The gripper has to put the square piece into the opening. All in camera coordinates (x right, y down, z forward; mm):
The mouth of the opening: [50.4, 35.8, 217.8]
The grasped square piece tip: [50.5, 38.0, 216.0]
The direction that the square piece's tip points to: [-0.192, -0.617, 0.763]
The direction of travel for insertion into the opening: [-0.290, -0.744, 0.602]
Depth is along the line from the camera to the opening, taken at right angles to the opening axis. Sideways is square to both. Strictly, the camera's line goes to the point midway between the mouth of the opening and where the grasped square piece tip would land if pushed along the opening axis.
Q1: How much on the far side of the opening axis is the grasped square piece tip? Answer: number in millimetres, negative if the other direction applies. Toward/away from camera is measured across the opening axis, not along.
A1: -0.3

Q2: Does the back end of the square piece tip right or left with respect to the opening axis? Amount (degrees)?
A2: 0°

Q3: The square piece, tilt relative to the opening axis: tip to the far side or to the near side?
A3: Far side

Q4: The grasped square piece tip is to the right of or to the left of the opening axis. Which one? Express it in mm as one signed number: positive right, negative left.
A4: -0.7
